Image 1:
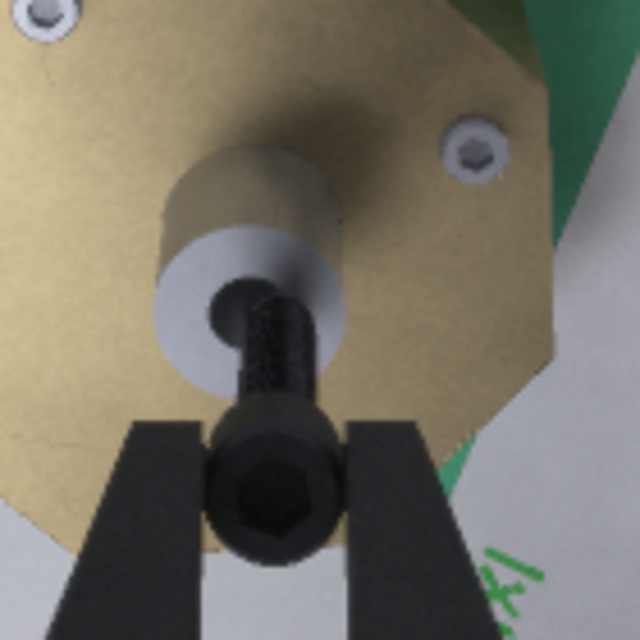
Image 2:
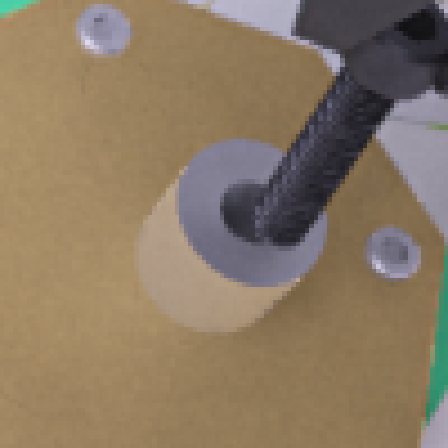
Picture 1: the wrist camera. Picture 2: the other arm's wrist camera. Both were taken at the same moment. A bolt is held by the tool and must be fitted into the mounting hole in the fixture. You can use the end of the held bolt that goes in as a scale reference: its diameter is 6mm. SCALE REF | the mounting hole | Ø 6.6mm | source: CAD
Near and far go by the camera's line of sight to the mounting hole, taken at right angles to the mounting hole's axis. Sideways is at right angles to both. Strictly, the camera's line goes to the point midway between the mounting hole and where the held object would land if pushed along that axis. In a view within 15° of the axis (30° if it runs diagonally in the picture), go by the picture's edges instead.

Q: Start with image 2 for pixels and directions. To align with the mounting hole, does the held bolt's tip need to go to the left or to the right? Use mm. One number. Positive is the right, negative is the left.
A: -2.6
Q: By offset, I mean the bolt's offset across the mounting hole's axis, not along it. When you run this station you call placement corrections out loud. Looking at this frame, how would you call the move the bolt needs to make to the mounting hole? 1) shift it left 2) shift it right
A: 1
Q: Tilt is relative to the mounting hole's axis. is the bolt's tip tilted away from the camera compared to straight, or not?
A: no
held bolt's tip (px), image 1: (279, 330)
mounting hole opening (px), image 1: (249, 314)
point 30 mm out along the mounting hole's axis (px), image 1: (240, 587)
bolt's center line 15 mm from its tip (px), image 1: (276, 404)
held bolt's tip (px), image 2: (276, 225)
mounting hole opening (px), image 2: (252, 212)
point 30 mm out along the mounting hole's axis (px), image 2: (378, 71)
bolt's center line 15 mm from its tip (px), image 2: (340, 127)
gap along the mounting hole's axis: 0.8 mm
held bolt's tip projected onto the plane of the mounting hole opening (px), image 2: (273, 228)
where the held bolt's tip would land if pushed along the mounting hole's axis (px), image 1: (279, 324)
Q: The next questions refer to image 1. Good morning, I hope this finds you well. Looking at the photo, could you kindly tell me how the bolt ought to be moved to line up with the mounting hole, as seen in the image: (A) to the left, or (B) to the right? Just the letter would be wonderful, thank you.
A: A
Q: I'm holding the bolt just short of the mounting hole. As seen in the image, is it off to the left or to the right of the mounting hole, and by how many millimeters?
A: To the right, 2.4 mm
